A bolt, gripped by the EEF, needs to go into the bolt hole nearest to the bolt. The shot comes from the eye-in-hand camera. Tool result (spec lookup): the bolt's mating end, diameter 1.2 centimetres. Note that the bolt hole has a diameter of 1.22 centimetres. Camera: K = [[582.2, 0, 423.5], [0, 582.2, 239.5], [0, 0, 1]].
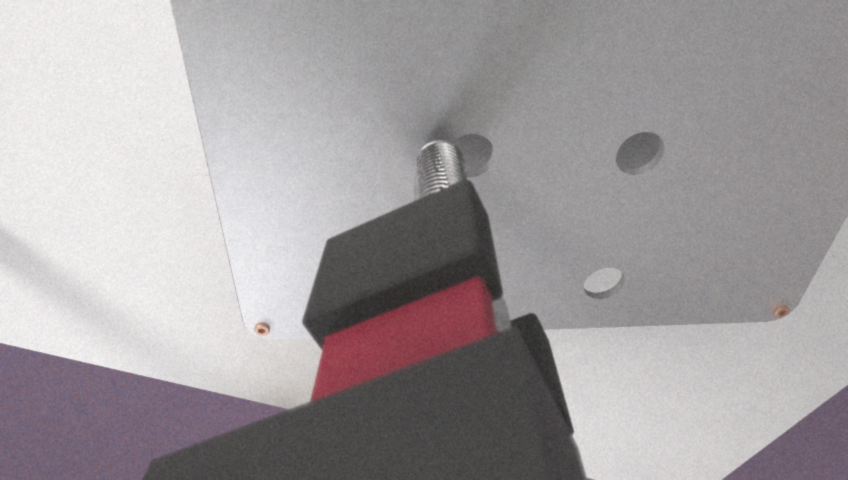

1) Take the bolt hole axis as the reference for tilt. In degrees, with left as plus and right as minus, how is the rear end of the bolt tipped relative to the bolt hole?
+3°
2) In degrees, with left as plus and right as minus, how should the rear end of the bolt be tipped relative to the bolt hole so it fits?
-3°
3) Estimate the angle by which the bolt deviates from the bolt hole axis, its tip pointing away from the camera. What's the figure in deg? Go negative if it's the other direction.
8
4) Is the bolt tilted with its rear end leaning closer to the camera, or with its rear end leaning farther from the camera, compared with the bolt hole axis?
Closer
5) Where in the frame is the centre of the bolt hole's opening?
(470, 156)
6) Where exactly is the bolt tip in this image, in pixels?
(440, 161)
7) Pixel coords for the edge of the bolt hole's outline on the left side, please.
(446, 162)
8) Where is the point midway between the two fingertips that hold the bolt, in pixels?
(443, 294)
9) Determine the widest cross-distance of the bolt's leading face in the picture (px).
47 px
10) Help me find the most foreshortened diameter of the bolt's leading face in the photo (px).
43 px
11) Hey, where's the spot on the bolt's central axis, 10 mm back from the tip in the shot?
(440, 178)
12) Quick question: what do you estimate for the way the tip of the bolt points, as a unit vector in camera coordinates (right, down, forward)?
[0.01, -0.50, 0.87]
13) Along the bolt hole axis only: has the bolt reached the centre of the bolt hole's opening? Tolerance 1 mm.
Yes
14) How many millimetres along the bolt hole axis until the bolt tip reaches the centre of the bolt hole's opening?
0.9 mm
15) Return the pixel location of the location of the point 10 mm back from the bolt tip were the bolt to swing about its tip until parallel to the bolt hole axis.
(444, 183)
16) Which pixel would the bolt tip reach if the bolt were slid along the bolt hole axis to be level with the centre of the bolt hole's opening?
(439, 160)
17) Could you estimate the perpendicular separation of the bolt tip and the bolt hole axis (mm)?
7.6 mm
